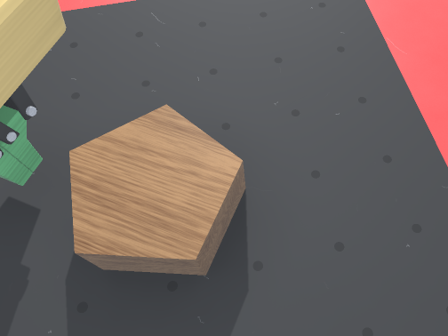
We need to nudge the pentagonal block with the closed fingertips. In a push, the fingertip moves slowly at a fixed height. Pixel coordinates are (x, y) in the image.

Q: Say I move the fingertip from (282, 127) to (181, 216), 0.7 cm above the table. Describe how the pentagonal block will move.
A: It slides, and turns clockwise by about 40° (seen from above).
